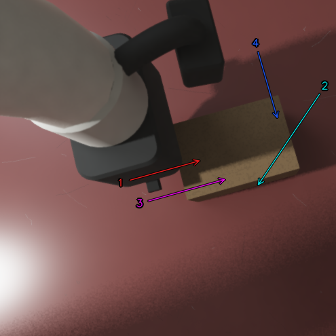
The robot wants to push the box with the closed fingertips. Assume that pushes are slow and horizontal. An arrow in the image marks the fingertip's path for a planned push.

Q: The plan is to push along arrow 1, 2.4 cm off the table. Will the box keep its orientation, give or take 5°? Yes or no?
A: Yes
